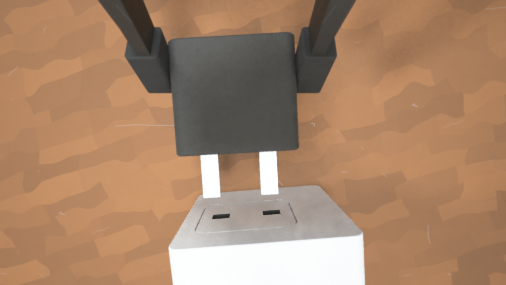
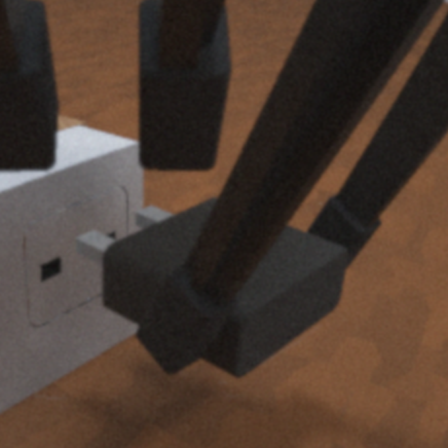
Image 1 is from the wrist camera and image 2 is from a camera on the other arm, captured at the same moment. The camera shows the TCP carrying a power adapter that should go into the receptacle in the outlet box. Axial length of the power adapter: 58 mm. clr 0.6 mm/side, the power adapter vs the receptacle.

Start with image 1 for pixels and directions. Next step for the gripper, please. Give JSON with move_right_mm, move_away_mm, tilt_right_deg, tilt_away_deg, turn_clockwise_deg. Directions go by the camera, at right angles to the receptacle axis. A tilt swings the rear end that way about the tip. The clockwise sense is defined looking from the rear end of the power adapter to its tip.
{"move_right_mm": 1.4, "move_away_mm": 12.3, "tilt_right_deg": -2, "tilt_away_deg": -2, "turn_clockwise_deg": 1}

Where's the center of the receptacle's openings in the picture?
(246, 214)

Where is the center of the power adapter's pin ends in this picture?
(241, 195)

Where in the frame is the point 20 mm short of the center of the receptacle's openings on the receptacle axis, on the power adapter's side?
(242, 169)

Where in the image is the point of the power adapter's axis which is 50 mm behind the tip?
(233, 63)

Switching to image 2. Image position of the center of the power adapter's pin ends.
(113, 227)

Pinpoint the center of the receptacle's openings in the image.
(79, 255)

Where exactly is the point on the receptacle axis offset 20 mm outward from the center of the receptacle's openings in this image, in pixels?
(132, 278)

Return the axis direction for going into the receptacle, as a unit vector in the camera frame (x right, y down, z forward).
[-0.75, -0.34, 0.57]

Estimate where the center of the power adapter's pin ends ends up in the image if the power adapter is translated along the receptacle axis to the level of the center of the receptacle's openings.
(80, 214)

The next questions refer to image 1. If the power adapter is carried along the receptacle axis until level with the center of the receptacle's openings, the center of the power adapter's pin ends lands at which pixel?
(243, 226)

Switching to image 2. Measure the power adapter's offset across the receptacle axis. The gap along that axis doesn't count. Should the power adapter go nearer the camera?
No
